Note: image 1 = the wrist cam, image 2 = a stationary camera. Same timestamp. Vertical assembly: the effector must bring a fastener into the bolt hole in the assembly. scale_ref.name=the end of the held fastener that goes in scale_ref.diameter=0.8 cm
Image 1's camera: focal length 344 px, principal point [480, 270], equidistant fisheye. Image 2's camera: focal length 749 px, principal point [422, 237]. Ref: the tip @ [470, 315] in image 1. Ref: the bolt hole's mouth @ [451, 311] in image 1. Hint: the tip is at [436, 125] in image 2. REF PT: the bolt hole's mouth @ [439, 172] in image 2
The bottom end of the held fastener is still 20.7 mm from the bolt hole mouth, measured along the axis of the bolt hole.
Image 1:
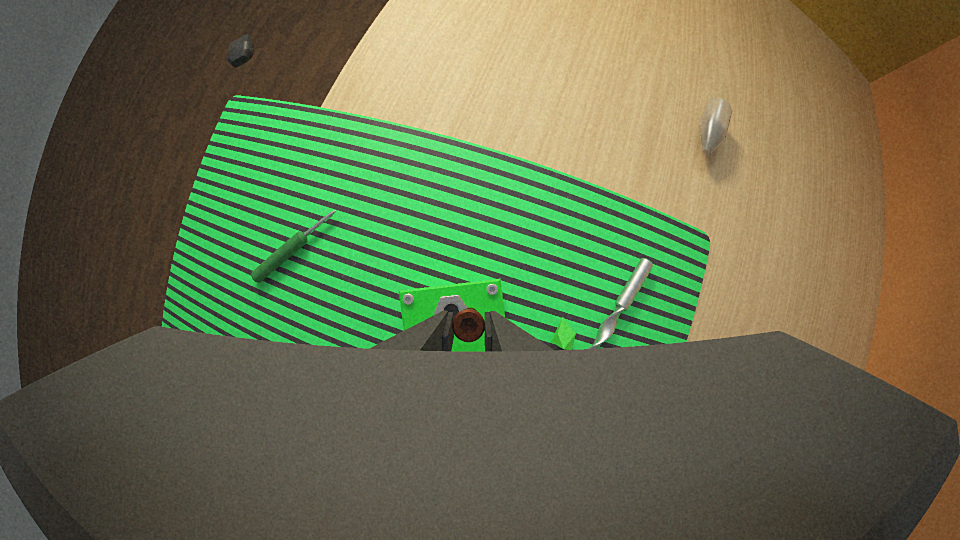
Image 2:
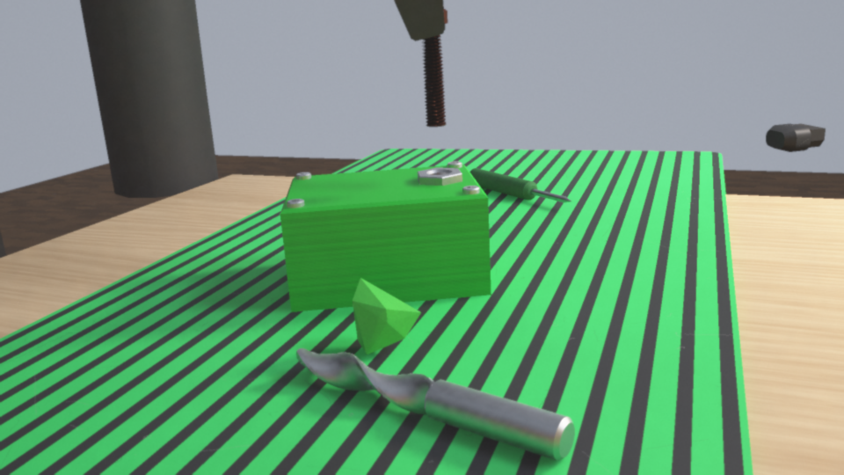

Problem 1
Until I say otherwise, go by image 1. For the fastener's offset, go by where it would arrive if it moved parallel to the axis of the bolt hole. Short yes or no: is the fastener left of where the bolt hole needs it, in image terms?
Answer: No
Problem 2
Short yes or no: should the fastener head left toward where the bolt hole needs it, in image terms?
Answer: Yes
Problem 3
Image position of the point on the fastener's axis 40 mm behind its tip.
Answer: [468, 325]
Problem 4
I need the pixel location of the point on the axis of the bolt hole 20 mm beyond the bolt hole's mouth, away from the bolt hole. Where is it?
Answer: [448, 314]
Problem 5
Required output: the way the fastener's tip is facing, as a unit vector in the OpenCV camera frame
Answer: [-0.01, 0.04, 1.00]
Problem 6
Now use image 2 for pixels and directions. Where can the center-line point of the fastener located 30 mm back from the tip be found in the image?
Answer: [432, 44]
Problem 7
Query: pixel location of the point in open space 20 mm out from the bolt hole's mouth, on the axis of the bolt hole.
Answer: [436, 123]
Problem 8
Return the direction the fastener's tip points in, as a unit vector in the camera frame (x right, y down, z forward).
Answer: [0.06, 0.95, 0.30]
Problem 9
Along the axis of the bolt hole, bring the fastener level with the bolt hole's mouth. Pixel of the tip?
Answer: [438, 178]
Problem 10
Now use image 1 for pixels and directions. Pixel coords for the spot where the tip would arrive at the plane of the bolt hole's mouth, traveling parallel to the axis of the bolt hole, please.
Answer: [471, 311]
